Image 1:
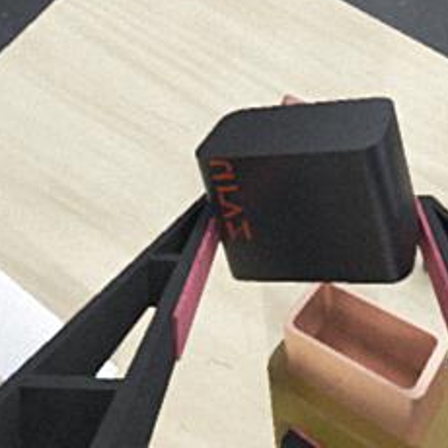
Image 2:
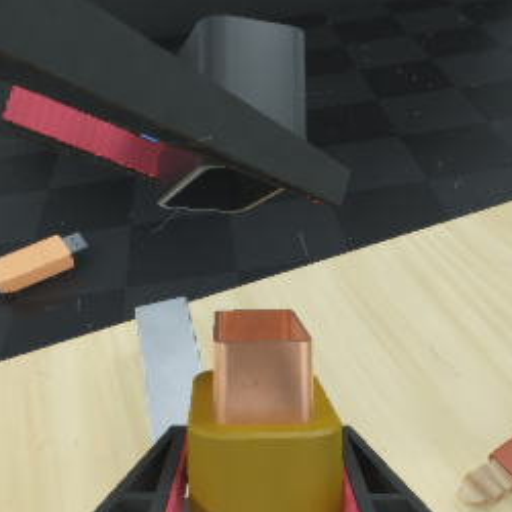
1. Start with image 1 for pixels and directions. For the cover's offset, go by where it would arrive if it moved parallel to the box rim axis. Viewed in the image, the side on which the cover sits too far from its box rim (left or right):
Left

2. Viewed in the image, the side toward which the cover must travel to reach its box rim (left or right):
Right

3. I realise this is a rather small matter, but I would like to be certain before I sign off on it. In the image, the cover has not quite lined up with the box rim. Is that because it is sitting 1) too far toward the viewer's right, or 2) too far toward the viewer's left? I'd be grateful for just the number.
2

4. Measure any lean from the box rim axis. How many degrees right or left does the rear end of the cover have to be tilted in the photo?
10.4° right.

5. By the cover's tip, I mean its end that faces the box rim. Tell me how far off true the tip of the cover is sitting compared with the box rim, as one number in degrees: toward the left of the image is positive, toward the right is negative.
-10.4°

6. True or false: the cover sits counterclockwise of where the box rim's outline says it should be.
True.

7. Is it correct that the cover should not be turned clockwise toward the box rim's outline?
No

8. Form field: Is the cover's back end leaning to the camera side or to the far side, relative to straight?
The back end leans 8.0° to the far side.

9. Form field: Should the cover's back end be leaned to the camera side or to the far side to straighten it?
The back end should be leaned 8.0° to the camera side.

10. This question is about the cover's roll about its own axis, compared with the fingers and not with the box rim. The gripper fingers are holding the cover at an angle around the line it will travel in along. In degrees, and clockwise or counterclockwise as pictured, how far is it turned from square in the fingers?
15.2 degrees, clockwise

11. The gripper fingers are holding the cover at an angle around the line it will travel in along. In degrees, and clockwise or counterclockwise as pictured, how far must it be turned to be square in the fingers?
15.2 degrees, counterclockwise

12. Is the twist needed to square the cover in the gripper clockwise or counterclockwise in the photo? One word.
counterclockwise

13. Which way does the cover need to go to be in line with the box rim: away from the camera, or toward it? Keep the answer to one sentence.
It needs to go away from the camera.
